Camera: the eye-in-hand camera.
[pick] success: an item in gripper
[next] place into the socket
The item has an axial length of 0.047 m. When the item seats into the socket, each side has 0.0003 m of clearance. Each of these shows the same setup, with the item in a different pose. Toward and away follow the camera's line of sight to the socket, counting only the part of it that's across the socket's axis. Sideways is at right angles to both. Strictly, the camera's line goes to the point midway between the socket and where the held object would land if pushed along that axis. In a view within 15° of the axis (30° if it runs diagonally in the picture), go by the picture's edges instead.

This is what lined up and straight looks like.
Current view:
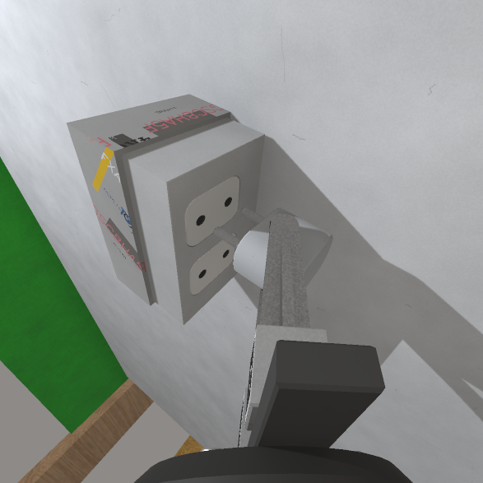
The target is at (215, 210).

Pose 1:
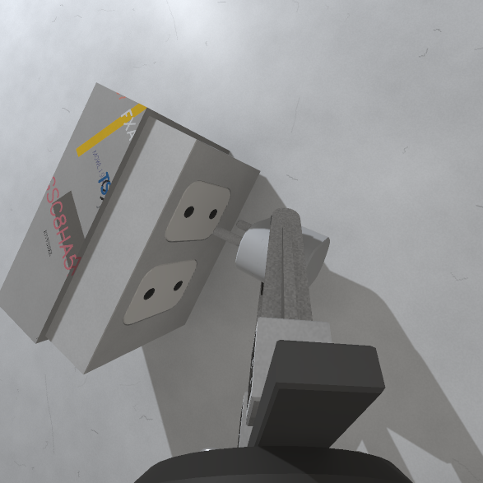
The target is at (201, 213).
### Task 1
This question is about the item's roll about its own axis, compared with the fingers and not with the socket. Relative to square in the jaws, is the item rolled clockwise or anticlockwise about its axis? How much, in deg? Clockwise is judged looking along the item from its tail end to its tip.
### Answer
clockwise, 25 deg
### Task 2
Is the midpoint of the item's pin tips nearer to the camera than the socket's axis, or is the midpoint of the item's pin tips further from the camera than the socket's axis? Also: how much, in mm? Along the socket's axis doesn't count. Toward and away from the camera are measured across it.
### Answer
further, 8.4 mm
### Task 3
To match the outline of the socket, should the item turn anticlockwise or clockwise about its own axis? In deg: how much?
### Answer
clockwise, 12 deg
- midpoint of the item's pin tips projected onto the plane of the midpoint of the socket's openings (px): (210, 216)
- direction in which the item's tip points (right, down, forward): [-0.88, -0.34, 0.32]

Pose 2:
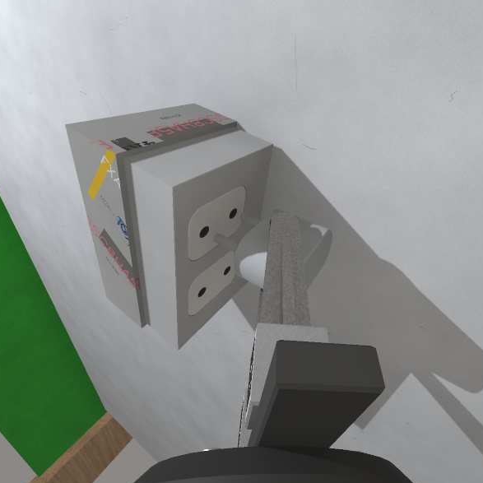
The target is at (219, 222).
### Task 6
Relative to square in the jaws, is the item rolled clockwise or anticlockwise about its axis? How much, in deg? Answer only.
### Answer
anticlockwise, 1 deg
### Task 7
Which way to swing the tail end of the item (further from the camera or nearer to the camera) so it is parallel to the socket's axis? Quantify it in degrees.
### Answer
further, 5 deg
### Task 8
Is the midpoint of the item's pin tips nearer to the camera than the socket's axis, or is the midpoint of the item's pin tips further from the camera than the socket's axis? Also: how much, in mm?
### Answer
further, 9.0 mm
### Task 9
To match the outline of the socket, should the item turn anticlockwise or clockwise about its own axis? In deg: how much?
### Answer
clockwise, 6 deg
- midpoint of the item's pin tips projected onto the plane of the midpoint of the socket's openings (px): (228, 225)
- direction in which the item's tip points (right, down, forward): [-0.86, -0.32, 0.41]

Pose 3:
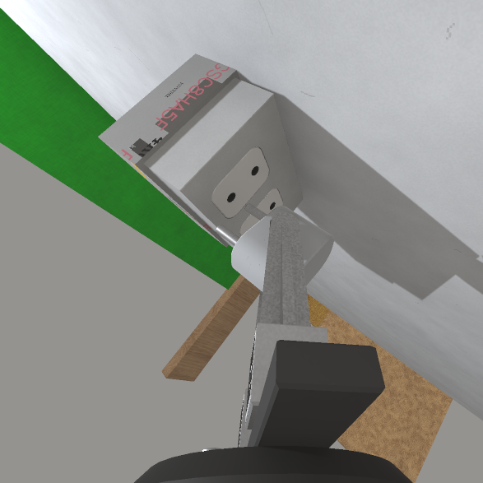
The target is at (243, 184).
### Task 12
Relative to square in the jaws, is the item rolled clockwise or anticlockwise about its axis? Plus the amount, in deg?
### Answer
anticlockwise, 8 deg
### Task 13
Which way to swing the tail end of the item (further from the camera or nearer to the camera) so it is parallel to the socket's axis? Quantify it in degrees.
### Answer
0 deg
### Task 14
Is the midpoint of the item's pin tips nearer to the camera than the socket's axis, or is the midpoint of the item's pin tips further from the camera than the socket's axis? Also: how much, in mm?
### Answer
nearer, 3.3 mm
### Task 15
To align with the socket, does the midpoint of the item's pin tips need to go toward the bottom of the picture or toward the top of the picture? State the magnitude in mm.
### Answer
up, 16.5 mm
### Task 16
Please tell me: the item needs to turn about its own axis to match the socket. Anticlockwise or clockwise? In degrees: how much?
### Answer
anticlockwise, 22 deg
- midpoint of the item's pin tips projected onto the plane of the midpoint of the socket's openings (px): (221, 208)
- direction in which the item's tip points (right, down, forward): [-0.78, -0.47, 0.41]

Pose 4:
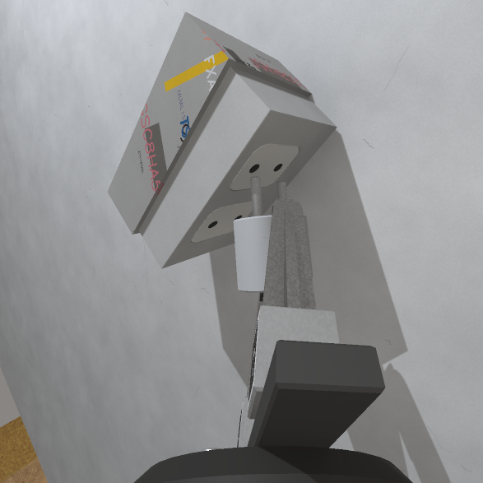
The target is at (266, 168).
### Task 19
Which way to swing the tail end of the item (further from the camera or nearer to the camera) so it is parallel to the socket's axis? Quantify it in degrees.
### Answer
nearer, 8 deg
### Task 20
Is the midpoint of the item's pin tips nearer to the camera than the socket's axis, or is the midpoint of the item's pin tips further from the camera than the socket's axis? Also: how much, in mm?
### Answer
nearer, 4.5 mm
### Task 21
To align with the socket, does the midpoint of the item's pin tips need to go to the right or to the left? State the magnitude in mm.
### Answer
right, 2.7 mm
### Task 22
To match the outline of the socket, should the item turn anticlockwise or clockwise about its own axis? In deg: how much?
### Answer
anticlockwise, 2 deg
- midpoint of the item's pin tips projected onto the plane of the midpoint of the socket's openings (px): (259, 168)
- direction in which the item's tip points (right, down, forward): [-0.09, -0.99, 0.14]

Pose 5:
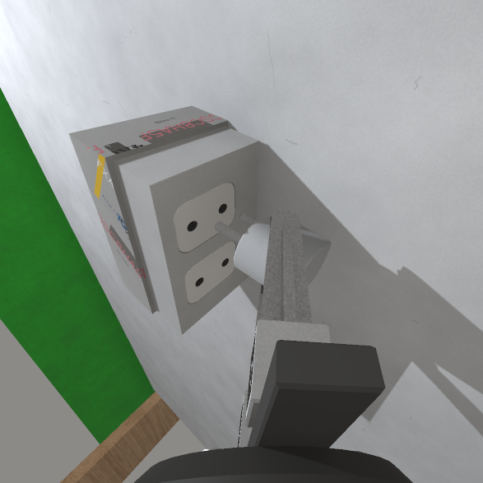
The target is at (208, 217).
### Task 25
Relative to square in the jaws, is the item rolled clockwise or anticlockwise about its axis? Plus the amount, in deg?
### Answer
clockwise, 20 deg
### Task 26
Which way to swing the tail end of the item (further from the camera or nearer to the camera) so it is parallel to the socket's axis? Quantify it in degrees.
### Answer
nearer, 7 deg
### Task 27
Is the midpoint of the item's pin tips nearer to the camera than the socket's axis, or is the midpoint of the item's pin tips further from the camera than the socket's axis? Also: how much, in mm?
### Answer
further, 1.4 mm
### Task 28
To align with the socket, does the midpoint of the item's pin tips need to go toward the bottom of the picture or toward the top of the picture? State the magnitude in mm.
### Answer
down, 4.2 mm
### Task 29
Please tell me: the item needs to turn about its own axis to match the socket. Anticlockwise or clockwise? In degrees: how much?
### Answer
anticlockwise, 20 deg
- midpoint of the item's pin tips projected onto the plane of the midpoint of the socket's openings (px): (214, 210)
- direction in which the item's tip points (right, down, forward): [-0.84, -0.43, 0.34]

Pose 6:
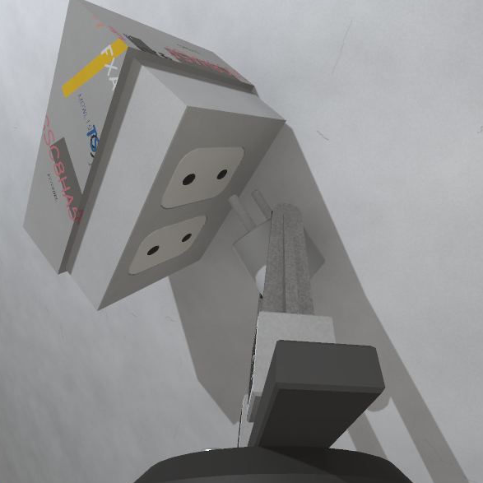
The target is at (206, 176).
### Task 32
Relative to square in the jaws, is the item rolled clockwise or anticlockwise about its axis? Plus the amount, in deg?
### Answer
clockwise, 26 deg
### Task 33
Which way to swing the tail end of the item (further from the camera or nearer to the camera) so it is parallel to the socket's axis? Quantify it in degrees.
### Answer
nearer, 8 deg
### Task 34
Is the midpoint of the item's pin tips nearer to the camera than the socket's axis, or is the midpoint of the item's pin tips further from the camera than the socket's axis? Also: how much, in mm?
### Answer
further, 17.3 mm
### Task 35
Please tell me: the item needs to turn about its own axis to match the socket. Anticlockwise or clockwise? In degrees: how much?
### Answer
anticlockwise, 4 deg
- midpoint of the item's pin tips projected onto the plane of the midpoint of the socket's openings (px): (229, 180)
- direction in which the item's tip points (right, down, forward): [-0.54, -0.83, 0.12]

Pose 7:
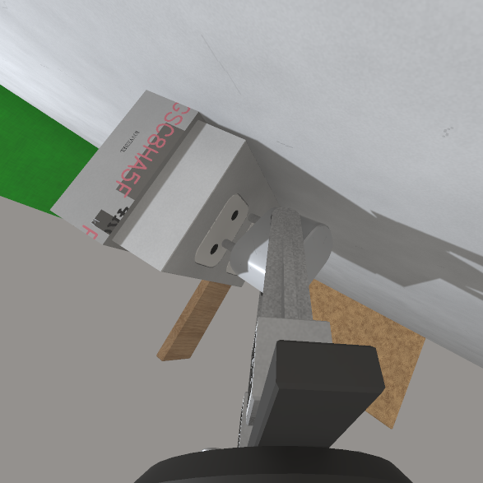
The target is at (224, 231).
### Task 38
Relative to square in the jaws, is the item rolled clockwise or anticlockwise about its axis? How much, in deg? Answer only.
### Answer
anticlockwise, 20 deg
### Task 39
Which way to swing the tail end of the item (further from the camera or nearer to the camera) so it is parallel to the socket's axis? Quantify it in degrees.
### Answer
further, 25 deg
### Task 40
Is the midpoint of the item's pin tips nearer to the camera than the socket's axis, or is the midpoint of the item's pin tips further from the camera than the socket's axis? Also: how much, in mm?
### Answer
further, 7.4 mm
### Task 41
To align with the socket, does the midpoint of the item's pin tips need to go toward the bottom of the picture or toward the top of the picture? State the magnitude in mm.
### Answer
down, 4.1 mm
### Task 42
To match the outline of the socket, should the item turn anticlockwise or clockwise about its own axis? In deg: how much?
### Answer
anticlockwise, 18 deg
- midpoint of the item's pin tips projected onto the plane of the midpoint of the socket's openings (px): (234, 227)
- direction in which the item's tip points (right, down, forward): [-0.73, -0.24, 0.64]
